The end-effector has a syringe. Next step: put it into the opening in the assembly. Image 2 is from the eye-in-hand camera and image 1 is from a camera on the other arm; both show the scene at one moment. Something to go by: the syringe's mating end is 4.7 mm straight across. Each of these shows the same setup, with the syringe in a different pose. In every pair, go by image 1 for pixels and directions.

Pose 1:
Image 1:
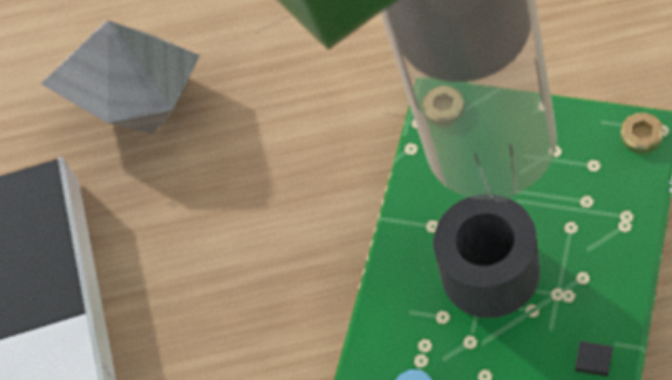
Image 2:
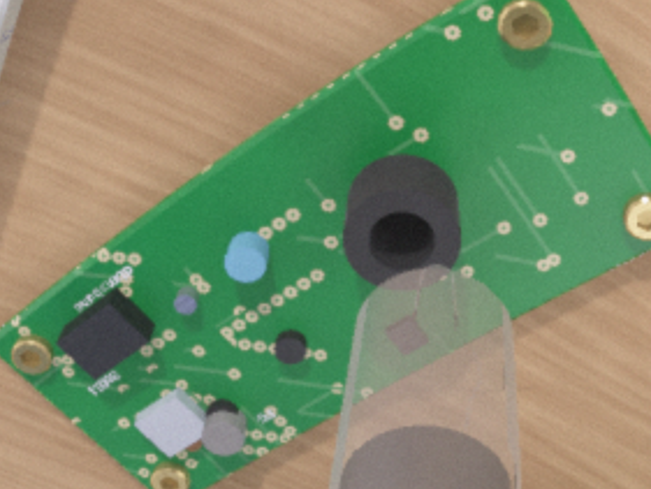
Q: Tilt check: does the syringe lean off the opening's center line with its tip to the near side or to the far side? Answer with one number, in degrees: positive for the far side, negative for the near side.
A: 0

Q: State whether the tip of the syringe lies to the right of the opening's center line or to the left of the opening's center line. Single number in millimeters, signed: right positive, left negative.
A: 3.2

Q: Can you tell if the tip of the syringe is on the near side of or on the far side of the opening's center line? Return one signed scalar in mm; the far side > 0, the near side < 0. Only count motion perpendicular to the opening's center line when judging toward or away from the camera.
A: 2.3

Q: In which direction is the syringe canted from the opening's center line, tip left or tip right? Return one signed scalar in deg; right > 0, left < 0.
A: 3

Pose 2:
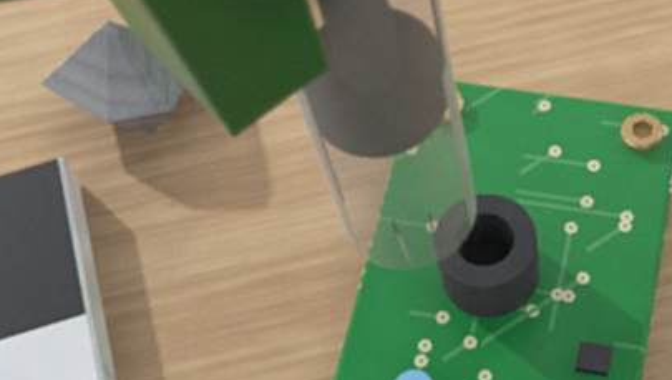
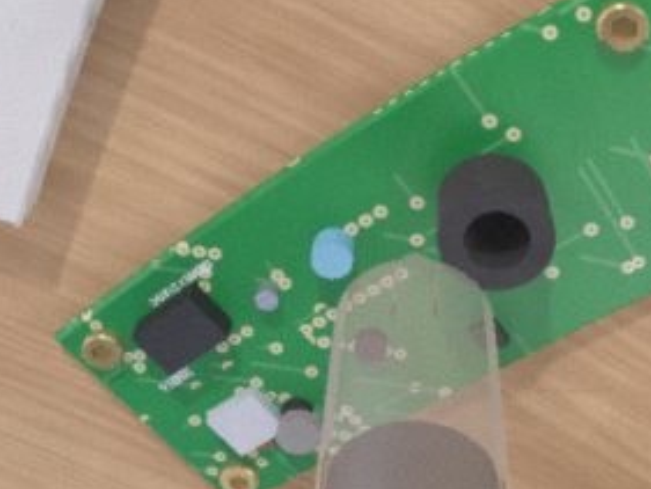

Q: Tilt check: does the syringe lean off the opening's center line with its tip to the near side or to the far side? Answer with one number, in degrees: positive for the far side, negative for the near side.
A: 0

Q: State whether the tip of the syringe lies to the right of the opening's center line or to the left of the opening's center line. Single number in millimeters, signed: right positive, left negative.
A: -8.3

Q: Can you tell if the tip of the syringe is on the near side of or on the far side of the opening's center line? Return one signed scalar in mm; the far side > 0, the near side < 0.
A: -4.3

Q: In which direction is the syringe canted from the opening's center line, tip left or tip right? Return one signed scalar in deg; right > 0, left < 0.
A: 0

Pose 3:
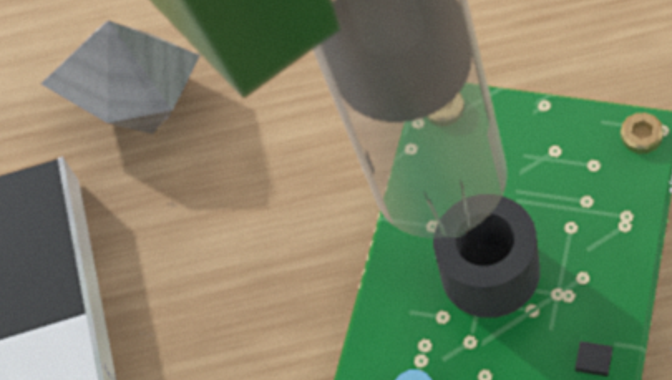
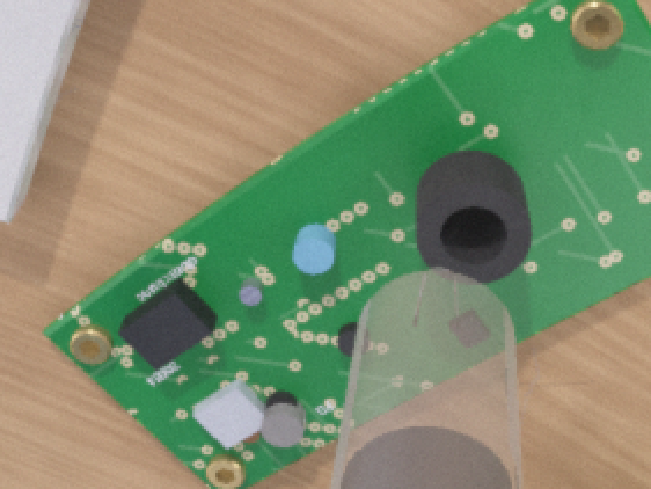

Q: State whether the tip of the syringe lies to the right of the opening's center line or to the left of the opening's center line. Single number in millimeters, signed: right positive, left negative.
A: -3.4

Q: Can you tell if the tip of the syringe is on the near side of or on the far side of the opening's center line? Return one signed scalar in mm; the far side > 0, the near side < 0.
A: -2.5

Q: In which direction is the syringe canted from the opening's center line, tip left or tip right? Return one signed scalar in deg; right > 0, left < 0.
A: 3

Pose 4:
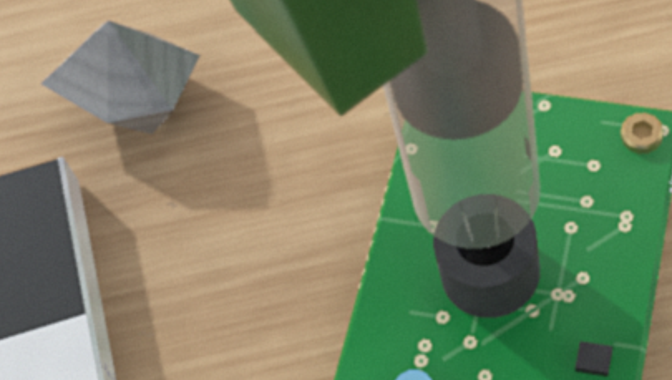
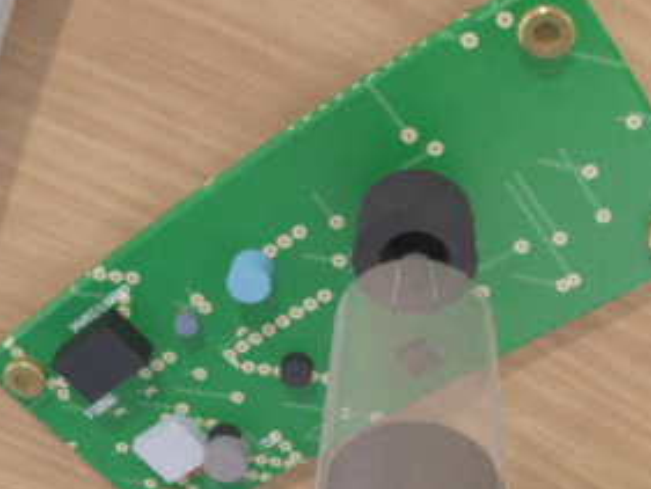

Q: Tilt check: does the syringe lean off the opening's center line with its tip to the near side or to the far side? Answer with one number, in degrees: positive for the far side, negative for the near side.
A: 0

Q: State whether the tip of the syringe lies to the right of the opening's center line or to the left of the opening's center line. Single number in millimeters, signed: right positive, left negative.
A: 0.0

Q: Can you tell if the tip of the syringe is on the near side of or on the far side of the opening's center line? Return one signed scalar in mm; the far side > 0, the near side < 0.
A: 0.0

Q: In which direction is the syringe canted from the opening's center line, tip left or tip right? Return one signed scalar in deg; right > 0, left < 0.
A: 0
